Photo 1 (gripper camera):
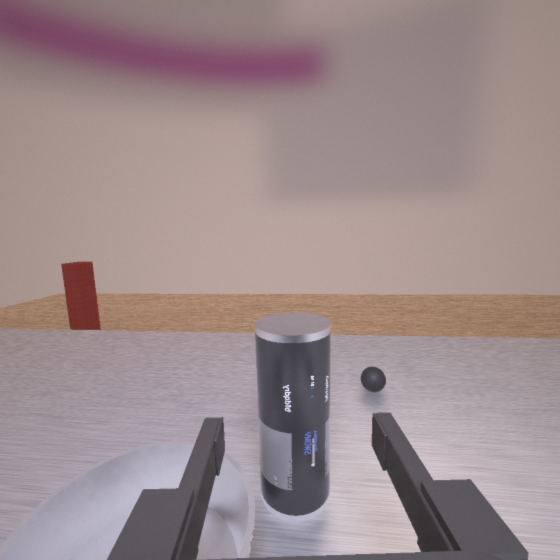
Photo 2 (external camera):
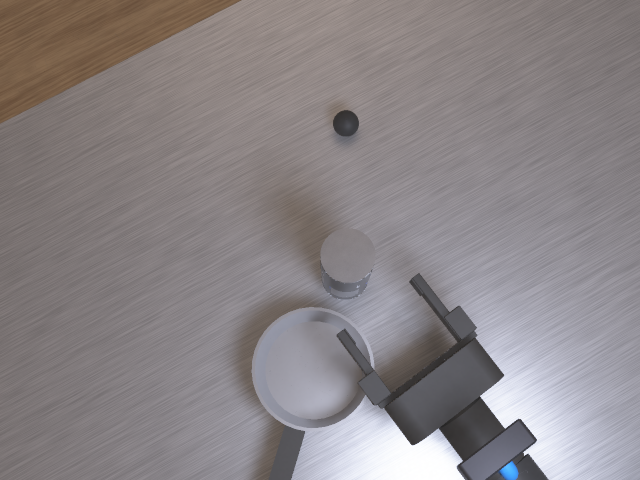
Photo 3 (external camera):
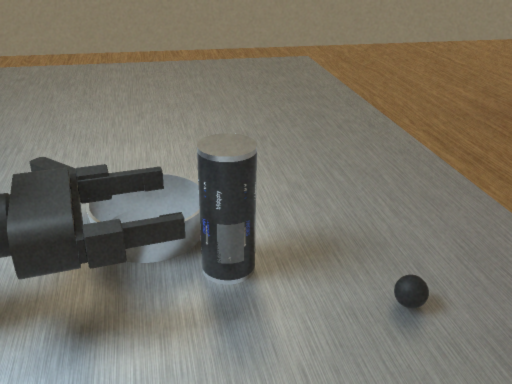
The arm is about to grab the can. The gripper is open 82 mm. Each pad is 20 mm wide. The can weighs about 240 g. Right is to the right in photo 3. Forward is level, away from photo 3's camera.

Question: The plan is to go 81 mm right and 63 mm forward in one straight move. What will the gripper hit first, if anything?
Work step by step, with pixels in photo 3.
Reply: Path of the gripper's tip: (172, 199) to (261, 170)
Height above the table: 87 mm to 87 mm
After 49 mm, a finger hits the can at (230, 214).
Answer: The can
